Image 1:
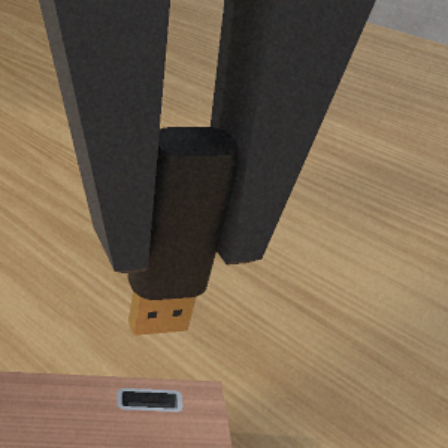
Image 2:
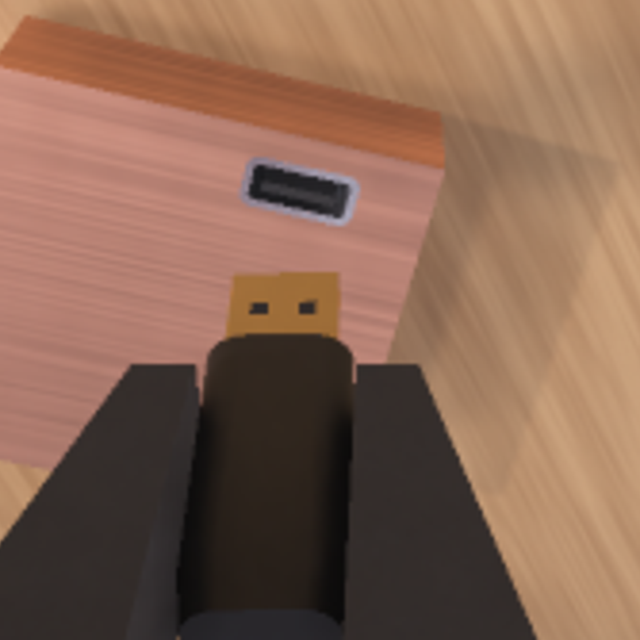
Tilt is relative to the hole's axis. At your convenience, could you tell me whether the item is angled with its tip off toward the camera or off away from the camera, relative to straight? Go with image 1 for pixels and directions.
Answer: Away

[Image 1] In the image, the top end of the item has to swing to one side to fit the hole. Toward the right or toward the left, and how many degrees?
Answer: Toward the left, 4.0°

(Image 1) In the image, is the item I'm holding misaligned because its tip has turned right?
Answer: No

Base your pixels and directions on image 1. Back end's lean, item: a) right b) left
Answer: a

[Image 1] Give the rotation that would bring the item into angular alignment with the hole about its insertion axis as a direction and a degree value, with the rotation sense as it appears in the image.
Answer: clockwise 14.4 deg
